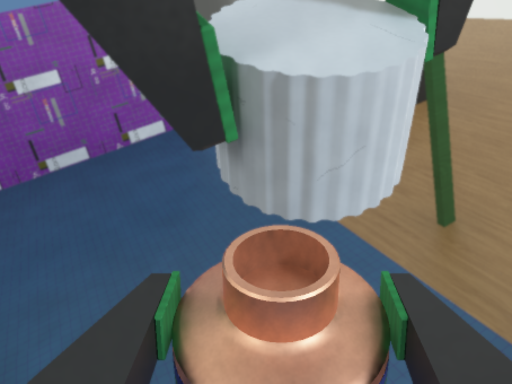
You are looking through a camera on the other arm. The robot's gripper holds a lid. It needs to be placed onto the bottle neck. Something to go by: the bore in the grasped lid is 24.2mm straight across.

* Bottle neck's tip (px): x=280, y=257
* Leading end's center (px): x=308, y=153
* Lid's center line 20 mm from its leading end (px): x=314, y=36
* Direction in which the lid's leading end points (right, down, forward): [0.00, 0.83, 0.55]
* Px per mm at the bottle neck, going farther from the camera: 3.3
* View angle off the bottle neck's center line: 53 degrees
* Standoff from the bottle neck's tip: 24.3 mm
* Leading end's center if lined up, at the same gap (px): x=281, y=138
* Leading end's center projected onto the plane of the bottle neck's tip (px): x=305, y=279

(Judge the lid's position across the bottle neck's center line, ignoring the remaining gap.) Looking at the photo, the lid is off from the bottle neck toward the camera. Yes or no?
Yes

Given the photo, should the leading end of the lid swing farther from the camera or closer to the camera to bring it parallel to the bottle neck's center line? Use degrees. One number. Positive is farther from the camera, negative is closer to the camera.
-14

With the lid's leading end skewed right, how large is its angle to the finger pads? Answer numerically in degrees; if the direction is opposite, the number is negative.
-7
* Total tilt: 14 degrees
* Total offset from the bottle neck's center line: 7.6 mm
